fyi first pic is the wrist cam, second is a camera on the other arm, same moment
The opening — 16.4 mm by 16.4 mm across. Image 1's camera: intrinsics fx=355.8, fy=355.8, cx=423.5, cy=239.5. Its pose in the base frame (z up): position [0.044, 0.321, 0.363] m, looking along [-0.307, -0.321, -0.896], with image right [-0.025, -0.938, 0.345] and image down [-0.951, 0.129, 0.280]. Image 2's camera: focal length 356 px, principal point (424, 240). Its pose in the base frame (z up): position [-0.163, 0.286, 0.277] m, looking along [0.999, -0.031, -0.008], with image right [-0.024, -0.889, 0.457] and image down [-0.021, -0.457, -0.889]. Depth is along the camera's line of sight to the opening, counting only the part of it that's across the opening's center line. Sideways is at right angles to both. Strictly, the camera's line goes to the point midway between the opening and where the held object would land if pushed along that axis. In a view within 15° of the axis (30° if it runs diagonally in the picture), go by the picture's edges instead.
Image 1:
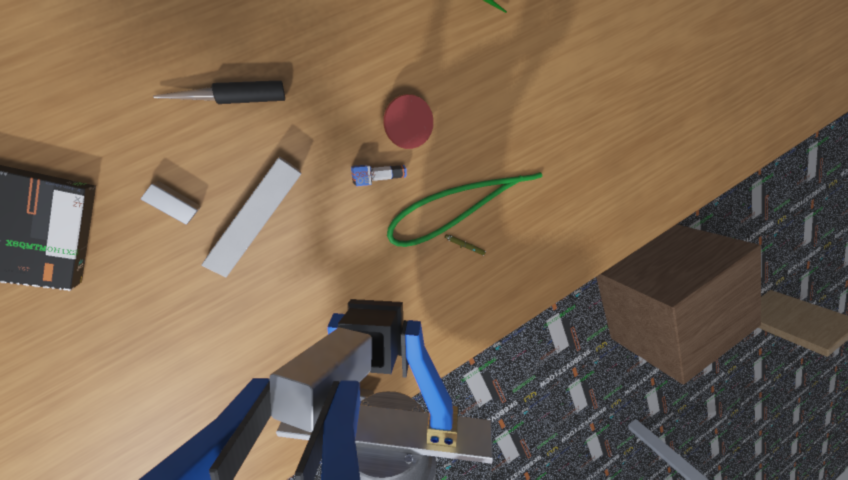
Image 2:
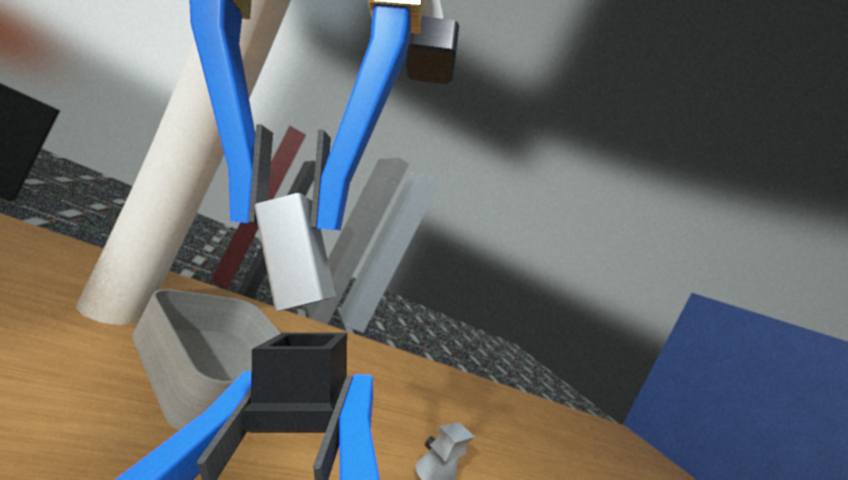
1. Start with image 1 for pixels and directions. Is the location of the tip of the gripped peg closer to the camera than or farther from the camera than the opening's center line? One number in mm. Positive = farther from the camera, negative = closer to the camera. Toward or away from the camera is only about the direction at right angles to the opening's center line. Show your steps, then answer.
Image 1: tip at (353, 349), opening at (364, 349)
Image 2: tip at (307, 304), opening at (304, 339)
Let g be the gap along the axis, d the offset away from image 1's camera, and s the offset to the right in image 1
s ≈ -3.9 mm
In image 1 it looks 2.0 mm out along the axis: 0.57 g + 0.82 d + 0.02 s = 2.0
In image 2 it looks 11.8 mm out along the axis: 0.98 g - 0.15 d - 0.15 s = 11.8
Solving: g = 10.7 mm, d = -4.9 mm
So: -4.9
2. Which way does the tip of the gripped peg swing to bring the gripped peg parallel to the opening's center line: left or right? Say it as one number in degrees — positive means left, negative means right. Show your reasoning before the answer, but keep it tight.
Tip at (353, 349)
30 mm back along its center line: (303, 391)
If it were straight, that would be at (324, 399)
The difference has a component of 22.4 px left
At about 3.11 px/mm, that's 22.4 / 3.11 = 7.2 mm
Its tail end leans asin(7.2 / 30) = 14° that way, so its tip points right
So: 14
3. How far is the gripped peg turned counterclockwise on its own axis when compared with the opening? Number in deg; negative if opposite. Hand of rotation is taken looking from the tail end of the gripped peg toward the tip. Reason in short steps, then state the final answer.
Across its tip, its midline runs from (336, 344) to (371, 353)
Matched to the opening, that would run from (336, 345) to (371, 353)
So it's rolled about 2° clockwise
So: -2
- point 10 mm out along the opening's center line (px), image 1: (357, 362)
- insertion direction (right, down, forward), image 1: [0.12, -0.24, 0.96]
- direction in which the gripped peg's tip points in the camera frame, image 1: [0.36, -0.17, 0.92]
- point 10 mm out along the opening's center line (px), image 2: (304, 308)
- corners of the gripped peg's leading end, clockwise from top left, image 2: (273, 312), (322, 300), (337, 296), (294, 307)
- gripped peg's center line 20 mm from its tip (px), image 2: (295, 247)
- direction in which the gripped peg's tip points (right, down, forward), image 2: [0.24, 0.97, -0.10]
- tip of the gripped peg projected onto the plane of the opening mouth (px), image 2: (307, 335)
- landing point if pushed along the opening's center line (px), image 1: (361, 335)
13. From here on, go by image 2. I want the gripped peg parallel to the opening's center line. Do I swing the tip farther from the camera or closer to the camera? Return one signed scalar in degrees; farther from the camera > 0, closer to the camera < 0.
8
